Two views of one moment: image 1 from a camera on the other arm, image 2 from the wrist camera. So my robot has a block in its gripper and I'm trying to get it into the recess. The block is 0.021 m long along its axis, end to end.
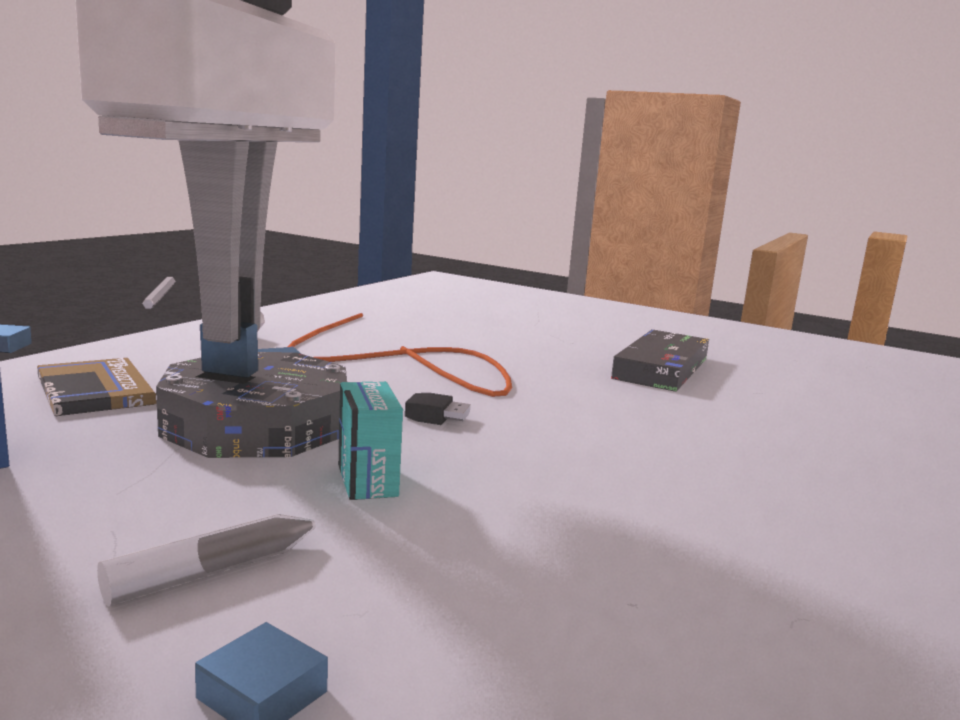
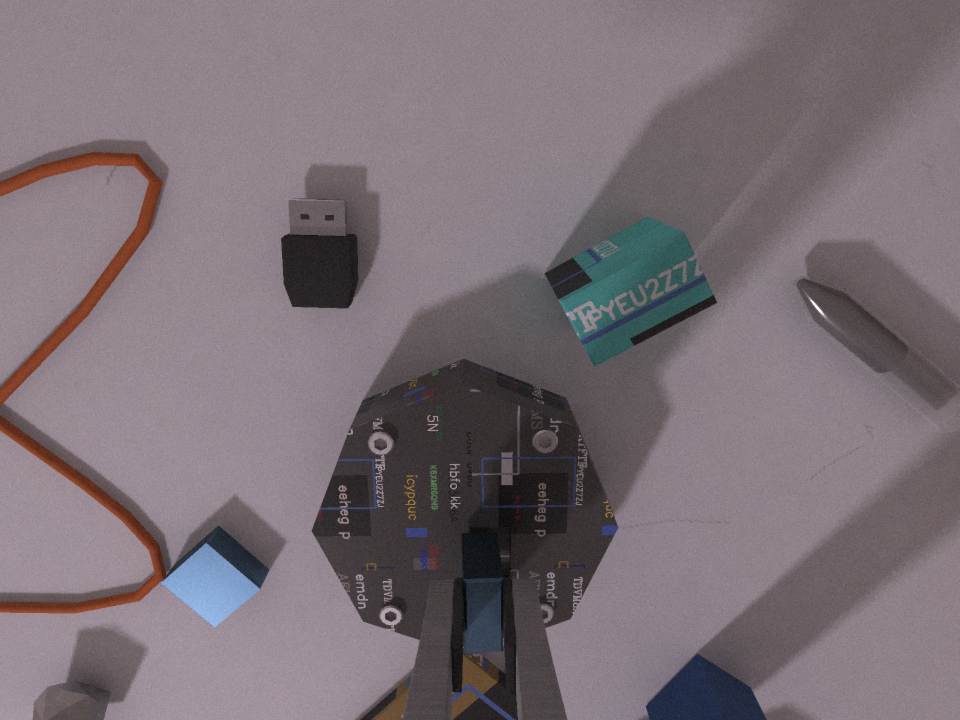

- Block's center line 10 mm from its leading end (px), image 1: [229, 349]

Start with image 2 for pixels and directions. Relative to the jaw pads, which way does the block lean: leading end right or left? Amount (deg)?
Left, 3 degrees
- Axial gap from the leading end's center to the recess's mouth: 1.4 mm
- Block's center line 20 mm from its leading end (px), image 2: [483, 614]
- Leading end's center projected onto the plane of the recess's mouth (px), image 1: [230, 375]

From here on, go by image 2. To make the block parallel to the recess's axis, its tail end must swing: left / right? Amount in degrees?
Left, 3 degrees

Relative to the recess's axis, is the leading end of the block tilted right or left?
Left

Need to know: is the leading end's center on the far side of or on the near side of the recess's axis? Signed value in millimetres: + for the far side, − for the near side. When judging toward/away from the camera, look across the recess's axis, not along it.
-0.6

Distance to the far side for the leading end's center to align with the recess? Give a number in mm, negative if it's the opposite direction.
0.6
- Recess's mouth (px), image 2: [490, 564]
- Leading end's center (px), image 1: [230, 372]
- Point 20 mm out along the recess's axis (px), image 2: [492, 612]
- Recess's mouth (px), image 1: [225, 376]
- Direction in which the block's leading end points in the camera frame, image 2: [-0.05, -0.30, 0.95]
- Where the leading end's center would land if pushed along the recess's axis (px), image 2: [479, 562]
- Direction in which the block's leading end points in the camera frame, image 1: [-0.06, 0.95, 0.32]
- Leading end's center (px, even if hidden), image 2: [479, 565]
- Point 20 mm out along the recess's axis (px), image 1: [224, 330]

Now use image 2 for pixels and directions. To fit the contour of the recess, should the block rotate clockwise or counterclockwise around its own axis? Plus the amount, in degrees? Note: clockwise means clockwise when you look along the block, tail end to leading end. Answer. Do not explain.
0 degrees
